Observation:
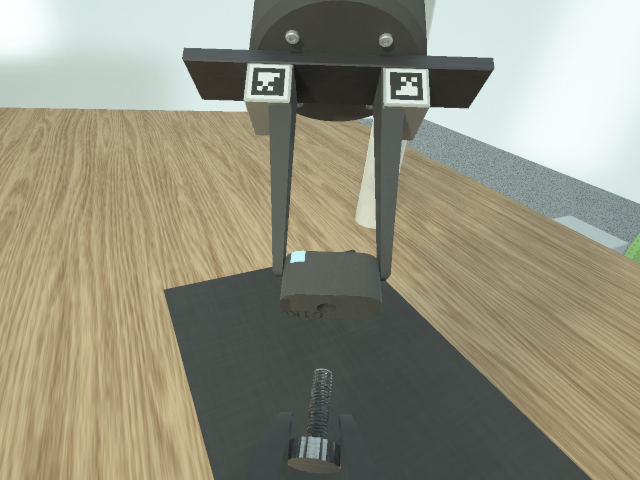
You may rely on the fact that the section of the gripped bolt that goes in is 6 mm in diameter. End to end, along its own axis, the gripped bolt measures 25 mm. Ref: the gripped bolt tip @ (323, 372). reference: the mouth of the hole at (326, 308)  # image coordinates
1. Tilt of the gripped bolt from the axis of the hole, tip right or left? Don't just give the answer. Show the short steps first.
Tip at (323, 372)
20 mm back along its center line: (315, 443)
If it were straight, that would be at (321, 446)
The difference has a component of 5.9 px left
At about 3.67 px/mm, that's 5.9 / 3.67 = 1.6 mm
Its back end leans asin(1.6 / 20) = 5° that way, so its tip points right
=> right

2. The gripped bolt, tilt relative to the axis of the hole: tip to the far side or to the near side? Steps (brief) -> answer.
If it were straight, the gripped bolt would be seen about 71° from end-on
It's seen about 65° from end-on
Its back end leans 71 - 65 = 6° to the near side, so its tip points to the far side
=> far side

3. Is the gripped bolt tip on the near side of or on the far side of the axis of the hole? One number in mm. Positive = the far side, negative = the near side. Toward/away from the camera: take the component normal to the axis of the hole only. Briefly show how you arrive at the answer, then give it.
Tip at (323, 372), hole at (326, 308)
Gap along the axis ≈ 18.5 mm
Pushed straight in, it lands at (324, 318)
Its miss has a component of 10.3 px to the far side
Scale that way ≈ 1.43 px/mm
Offset = 10.3 / 1.43 = 7.2 mm
=> 7.2

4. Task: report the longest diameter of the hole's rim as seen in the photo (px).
19

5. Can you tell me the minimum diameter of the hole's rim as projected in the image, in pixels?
10

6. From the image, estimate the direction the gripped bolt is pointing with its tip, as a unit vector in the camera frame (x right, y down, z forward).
[0.11, -0.69, 0.71]

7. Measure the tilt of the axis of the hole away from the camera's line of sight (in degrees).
61

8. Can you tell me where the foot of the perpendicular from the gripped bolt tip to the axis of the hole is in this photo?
(325, 364)
